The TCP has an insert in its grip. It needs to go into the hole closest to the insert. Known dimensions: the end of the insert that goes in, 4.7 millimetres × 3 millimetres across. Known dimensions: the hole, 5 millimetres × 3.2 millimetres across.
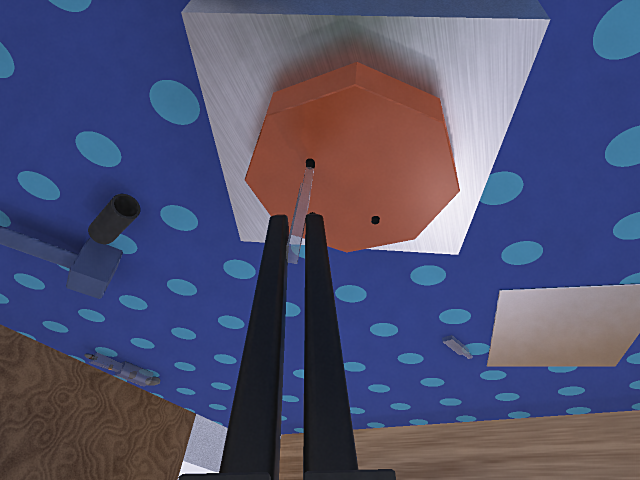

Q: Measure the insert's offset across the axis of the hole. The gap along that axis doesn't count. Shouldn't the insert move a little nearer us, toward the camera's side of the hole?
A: Yes
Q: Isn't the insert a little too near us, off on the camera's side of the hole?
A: No
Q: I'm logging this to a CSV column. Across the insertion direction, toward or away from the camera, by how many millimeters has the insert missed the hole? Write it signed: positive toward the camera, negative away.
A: -1.8
